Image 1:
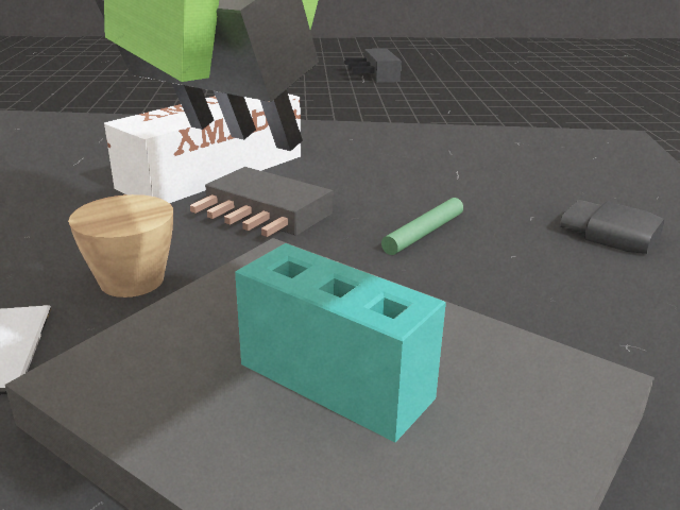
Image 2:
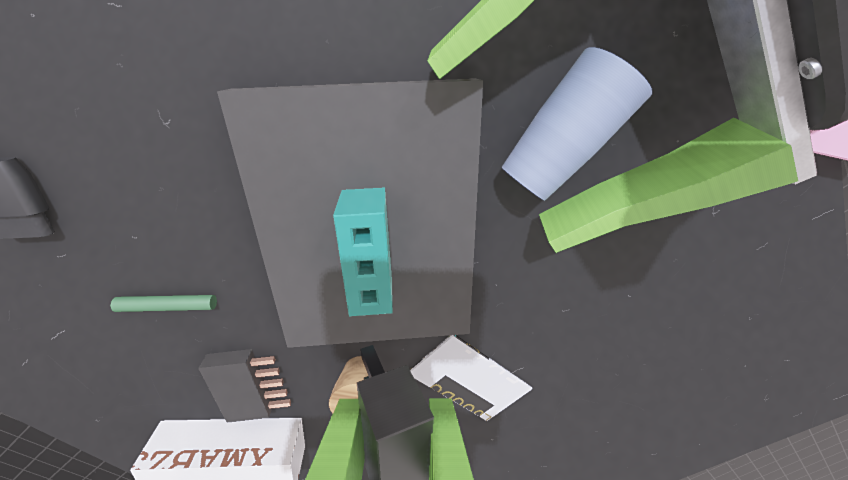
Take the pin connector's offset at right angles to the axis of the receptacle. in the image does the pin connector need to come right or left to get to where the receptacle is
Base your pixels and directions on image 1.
right

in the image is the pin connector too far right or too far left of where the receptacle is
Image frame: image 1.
too far left

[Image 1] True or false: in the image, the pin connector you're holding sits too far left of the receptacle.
True

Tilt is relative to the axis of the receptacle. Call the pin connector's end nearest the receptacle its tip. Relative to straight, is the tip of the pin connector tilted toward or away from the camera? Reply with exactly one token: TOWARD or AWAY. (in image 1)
AWAY

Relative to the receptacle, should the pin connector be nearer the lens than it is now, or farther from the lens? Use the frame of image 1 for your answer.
Nearer

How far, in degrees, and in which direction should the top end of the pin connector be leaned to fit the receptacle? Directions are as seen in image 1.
14.8° to the right

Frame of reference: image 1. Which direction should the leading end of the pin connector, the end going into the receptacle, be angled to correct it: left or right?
left

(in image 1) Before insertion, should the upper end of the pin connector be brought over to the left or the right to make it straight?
right

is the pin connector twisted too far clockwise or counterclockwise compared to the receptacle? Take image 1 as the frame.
clockwise

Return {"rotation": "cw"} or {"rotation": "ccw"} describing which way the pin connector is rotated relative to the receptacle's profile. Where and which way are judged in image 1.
{"rotation": "cw"}
